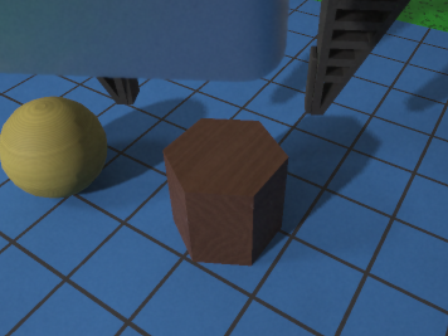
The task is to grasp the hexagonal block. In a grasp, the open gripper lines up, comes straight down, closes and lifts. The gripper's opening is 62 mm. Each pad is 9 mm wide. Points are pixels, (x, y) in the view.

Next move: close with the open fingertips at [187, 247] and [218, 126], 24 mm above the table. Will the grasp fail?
No
